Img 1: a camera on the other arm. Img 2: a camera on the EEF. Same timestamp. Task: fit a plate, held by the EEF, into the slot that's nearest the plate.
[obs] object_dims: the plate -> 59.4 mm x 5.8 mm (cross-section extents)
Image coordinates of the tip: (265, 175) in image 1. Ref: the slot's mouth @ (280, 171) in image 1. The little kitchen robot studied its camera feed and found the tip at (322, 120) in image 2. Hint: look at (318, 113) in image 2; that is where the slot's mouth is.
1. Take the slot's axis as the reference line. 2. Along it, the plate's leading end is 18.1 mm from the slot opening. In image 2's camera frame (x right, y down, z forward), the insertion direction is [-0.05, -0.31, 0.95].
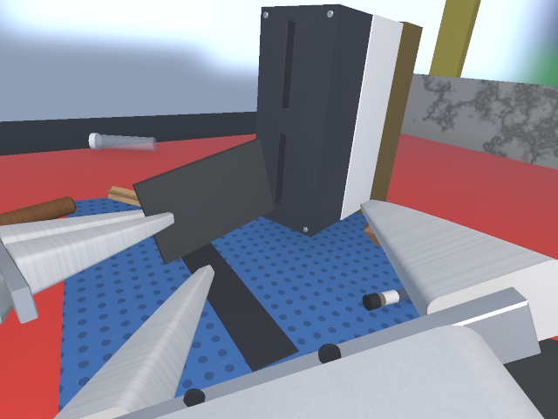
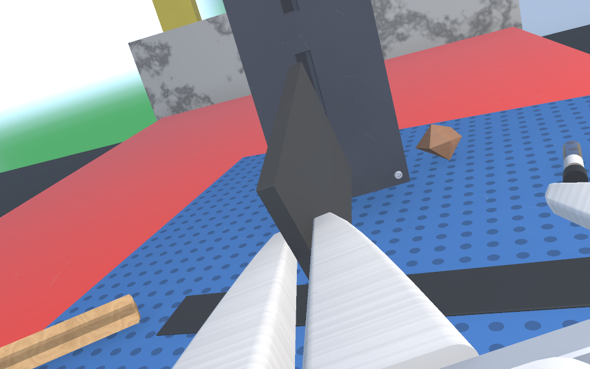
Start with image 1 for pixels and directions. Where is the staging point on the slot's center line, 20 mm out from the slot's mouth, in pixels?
(264, 175)
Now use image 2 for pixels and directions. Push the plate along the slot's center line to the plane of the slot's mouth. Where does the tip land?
(318, 113)
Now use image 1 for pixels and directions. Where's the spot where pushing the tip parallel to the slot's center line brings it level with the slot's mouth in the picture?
(280, 171)
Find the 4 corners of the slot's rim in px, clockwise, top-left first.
(279, 133), (286, 135), (280, 205), (274, 203)
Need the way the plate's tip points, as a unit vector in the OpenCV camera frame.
[0.78, -0.40, 0.48]
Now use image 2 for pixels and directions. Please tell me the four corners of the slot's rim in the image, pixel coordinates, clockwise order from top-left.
(295, 55), (309, 51), (339, 168), (327, 171)
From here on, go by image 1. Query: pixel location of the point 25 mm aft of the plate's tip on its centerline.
(239, 187)
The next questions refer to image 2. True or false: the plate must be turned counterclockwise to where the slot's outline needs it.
False
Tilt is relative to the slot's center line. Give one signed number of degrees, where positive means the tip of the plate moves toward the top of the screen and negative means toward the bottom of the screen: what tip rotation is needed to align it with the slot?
-16
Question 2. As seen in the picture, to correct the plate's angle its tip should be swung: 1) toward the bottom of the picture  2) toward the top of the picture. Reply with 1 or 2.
1
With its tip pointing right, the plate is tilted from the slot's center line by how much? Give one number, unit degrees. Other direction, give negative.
8
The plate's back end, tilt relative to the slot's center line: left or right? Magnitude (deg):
left, 8°
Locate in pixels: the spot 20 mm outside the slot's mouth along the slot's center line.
(322, 121)
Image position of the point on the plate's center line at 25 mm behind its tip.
(319, 147)
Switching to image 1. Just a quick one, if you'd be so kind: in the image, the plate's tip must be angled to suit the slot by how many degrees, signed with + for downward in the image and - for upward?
+6°
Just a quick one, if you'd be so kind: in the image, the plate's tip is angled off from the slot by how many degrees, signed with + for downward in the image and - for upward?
-6°
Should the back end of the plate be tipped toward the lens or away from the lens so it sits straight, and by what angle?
Toward the lens, 17°
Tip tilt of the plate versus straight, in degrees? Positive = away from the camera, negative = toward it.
-17°
